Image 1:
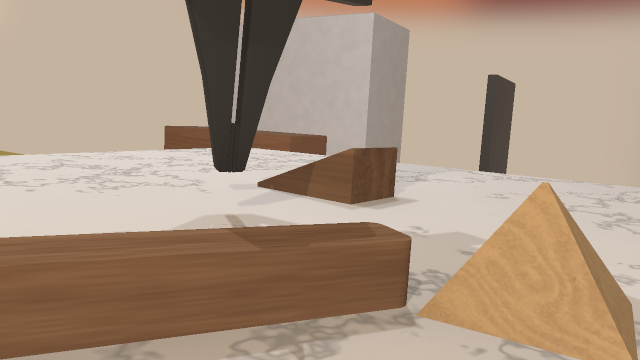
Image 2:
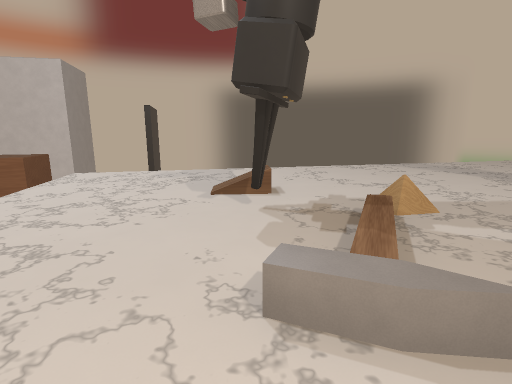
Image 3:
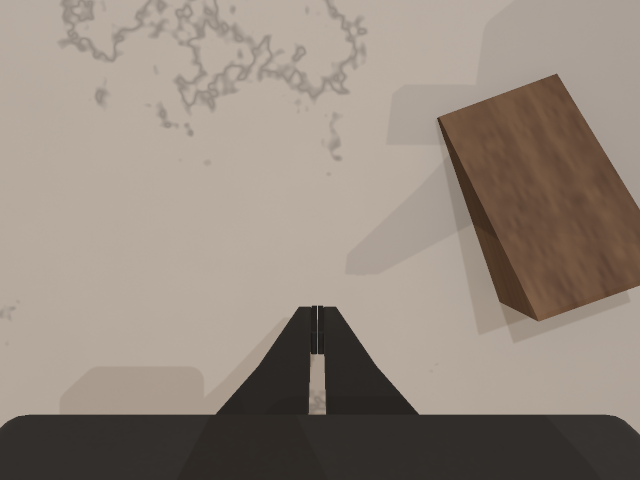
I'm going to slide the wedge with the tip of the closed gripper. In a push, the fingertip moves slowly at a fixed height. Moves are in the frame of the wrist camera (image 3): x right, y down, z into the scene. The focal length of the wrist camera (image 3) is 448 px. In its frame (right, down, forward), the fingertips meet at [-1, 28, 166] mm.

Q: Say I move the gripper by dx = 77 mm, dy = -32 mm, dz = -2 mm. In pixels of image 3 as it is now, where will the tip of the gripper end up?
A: [528, 229]

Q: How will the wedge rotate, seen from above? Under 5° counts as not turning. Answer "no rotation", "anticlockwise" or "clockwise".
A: no rotation
